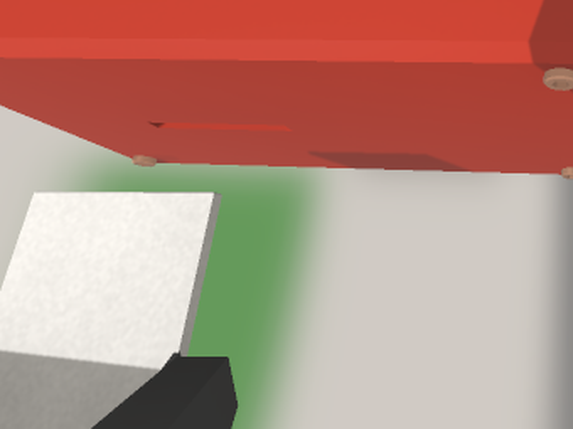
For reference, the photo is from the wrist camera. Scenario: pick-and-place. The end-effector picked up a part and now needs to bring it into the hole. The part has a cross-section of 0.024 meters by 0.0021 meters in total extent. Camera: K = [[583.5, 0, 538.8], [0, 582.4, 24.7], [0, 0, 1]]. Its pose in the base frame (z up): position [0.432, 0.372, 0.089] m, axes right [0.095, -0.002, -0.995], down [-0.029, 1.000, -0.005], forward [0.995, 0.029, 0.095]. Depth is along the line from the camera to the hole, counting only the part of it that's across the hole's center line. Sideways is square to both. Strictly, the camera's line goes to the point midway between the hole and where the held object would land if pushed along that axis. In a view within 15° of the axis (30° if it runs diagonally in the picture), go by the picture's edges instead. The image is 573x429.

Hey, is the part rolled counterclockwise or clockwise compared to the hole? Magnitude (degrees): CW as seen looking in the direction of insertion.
4° clockwise
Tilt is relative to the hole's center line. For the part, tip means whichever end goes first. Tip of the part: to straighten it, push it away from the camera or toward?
Away
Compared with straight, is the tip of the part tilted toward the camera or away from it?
The tip is tilted 3° toward the camera.
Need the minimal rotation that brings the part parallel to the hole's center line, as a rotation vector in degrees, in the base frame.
[2, 1, 5]
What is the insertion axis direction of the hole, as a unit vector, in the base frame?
[0.51, -0.86, 0.00]
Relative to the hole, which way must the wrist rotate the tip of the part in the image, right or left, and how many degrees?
Right, 5 degrees
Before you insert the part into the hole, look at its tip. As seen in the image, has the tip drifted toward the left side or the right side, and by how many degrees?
The left side, 5 degrees
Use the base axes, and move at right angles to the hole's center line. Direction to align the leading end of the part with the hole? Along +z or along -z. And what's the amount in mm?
2.8 mm +z
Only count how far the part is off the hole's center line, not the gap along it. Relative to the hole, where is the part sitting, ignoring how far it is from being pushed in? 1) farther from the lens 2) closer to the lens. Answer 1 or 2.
2
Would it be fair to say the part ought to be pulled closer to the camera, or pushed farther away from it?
pushed
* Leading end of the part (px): (129, 192)
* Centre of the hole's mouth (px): (219, 126)
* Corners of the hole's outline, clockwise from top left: (147, 122), (284, 125), (292, 130), (158, 127)
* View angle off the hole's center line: 75°
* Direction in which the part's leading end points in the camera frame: [0.01, -0.92, 0.40]
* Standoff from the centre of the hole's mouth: 15.2 mm
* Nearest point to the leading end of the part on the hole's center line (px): (190, 217)
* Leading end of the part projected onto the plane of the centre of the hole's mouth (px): (169, 86)
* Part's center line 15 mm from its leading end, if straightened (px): (81, 317)
